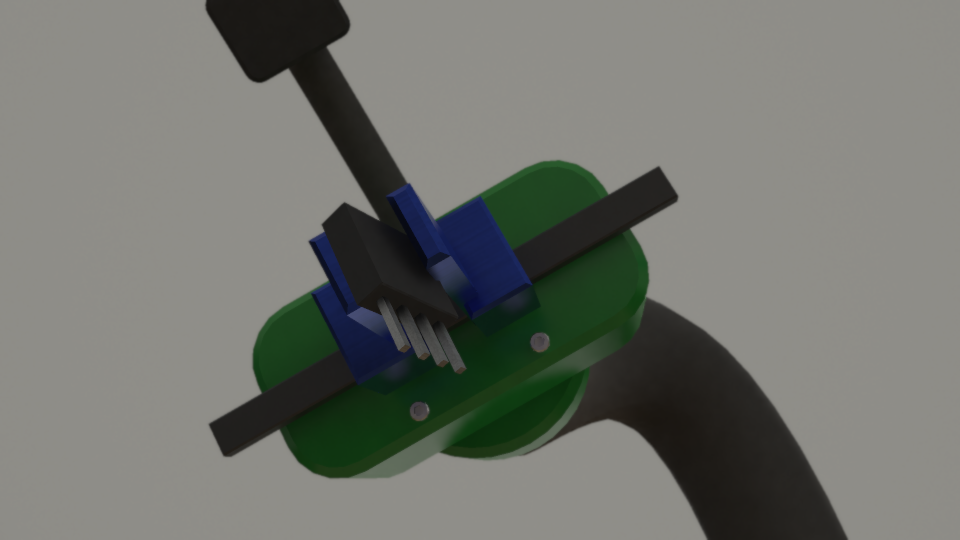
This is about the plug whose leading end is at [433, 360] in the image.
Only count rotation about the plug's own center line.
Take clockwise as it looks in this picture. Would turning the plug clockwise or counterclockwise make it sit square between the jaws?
clockwise
